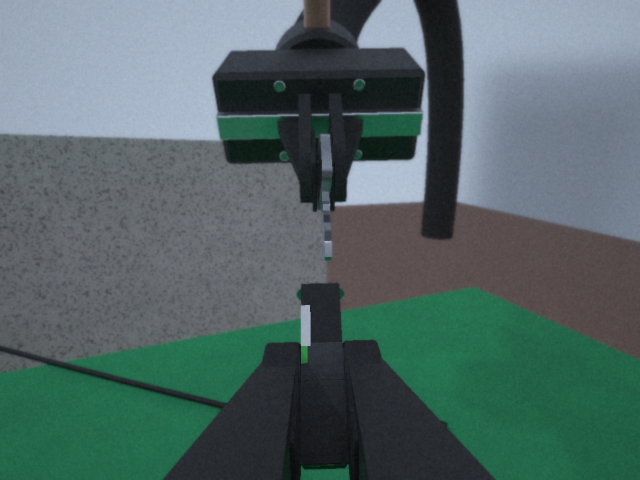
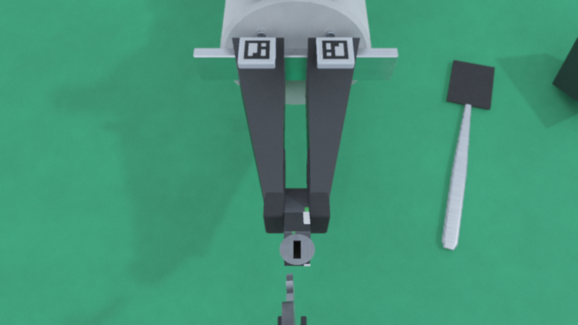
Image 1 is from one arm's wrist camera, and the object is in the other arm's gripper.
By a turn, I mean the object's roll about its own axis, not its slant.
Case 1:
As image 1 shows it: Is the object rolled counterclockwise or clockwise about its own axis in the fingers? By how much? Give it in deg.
5° clockwise
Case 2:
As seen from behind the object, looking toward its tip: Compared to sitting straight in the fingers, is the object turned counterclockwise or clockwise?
Counterclockwise
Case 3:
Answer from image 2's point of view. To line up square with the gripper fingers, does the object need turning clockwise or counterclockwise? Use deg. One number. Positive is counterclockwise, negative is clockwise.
-5
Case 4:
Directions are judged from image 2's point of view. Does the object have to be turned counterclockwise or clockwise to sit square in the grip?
Clockwise
